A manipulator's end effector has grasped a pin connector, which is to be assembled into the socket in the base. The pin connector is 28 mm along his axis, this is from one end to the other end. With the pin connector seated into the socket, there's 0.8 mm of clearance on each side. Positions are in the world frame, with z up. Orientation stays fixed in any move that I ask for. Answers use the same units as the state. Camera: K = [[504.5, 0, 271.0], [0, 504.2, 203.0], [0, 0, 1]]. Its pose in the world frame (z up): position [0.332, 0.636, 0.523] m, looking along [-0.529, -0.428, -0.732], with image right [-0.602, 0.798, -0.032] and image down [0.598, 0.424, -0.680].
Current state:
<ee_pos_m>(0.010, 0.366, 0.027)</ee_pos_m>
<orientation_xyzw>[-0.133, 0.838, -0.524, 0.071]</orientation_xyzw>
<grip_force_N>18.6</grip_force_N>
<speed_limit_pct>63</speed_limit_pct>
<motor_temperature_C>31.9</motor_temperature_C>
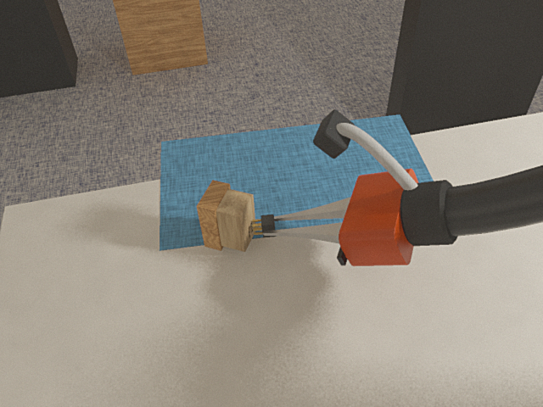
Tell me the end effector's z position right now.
0.027
